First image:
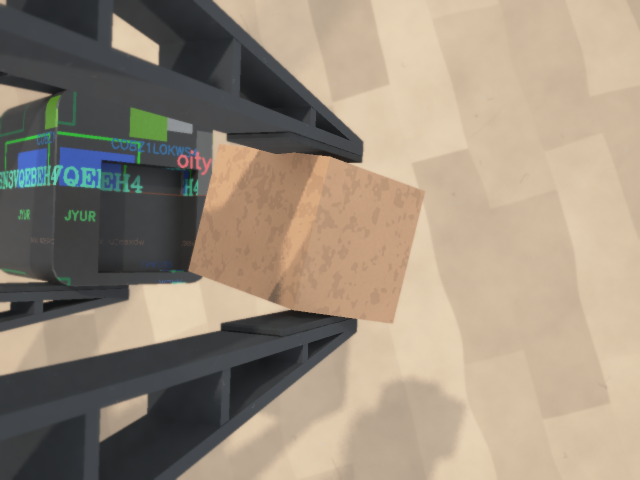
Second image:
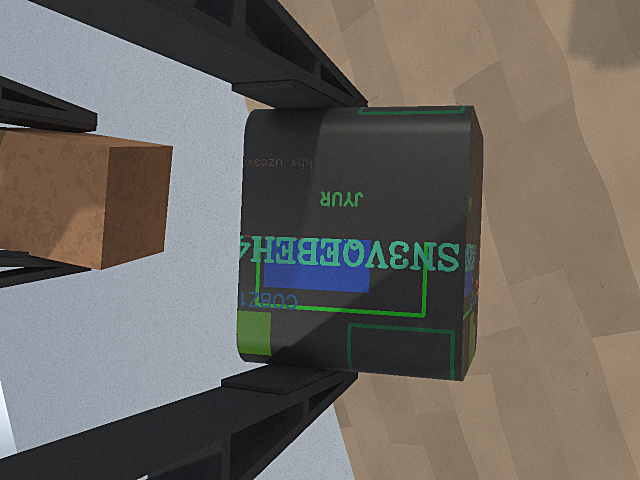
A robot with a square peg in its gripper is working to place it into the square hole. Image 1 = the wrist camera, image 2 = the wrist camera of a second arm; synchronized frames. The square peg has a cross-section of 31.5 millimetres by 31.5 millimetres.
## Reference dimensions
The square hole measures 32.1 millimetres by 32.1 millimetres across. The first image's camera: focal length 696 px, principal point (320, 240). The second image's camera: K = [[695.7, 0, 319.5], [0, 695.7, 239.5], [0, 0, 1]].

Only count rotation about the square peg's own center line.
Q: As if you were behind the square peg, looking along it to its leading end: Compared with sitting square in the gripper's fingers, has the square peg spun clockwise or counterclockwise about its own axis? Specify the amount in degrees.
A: 8.7 deg clockwise
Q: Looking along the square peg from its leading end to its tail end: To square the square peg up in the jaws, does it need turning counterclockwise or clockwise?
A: Clockwise
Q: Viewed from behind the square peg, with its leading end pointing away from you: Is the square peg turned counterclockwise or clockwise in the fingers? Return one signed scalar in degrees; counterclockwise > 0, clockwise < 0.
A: -8.7
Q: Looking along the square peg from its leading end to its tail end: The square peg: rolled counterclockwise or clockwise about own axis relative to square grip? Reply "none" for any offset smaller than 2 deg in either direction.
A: Counterclockwise
